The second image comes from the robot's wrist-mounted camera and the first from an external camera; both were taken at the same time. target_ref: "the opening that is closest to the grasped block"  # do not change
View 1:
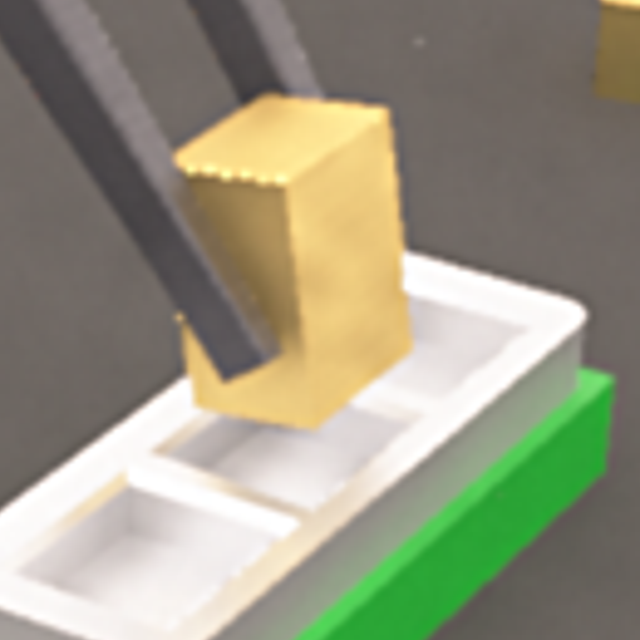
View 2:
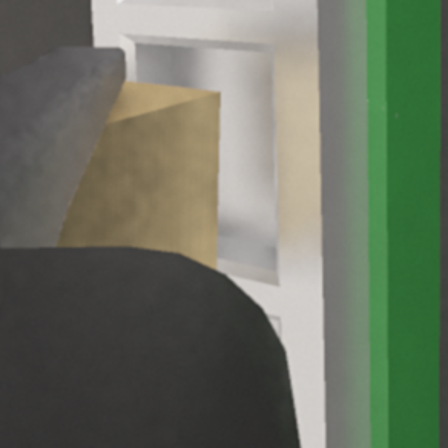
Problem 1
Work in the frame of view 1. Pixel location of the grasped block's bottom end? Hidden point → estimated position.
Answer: (304, 380)

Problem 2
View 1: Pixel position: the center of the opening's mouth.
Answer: (288, 433)

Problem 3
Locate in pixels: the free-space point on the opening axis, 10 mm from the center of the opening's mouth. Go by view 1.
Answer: (291, 386)

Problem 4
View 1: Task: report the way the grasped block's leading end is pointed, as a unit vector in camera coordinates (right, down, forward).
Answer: [0.12, 0.90, 0.42]

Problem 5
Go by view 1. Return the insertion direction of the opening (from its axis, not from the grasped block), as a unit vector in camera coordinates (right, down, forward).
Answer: [-0.04, 0.88, 0.47]

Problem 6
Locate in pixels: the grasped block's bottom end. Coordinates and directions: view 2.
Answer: (153, 180)

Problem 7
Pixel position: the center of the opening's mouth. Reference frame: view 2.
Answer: (197, 156)

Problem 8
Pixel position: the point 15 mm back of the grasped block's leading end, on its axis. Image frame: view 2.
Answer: (105, 199)

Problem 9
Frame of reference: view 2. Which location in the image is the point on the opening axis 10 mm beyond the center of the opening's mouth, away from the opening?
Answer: (162, 168)

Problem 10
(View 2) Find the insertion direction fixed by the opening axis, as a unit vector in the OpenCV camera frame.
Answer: [0.57, -0.17, 0.80]

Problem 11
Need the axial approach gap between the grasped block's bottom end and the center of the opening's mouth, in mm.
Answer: 10.9

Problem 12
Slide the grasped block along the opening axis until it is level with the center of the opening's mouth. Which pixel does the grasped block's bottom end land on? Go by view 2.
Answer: (191, 166)

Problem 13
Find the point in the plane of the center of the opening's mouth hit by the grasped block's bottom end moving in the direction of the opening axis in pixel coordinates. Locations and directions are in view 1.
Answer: (301, 430)

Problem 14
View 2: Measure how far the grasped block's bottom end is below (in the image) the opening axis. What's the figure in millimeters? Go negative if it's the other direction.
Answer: 1.5

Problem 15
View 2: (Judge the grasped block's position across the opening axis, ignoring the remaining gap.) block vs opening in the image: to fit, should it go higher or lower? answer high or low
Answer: high

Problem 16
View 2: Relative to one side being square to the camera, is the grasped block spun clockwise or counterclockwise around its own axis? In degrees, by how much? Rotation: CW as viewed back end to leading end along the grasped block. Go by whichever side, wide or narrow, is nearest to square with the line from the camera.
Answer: 26 degrees clockwise

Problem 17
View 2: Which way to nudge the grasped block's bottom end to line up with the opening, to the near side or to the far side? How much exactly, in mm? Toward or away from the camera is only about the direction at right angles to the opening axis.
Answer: 2.3 mm to the near side

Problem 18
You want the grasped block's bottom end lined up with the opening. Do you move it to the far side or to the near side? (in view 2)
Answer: near side

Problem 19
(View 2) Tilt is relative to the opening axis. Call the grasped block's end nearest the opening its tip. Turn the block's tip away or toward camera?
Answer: toward

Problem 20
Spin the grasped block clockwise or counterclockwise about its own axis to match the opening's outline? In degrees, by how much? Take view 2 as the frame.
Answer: 2 degrees counterclockwise

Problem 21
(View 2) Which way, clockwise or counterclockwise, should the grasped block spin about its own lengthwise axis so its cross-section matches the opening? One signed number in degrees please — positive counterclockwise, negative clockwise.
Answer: 2

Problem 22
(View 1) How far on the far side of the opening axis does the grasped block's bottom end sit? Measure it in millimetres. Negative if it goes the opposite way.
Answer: 1.2

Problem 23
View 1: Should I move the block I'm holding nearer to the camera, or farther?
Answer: I should move it nearer.
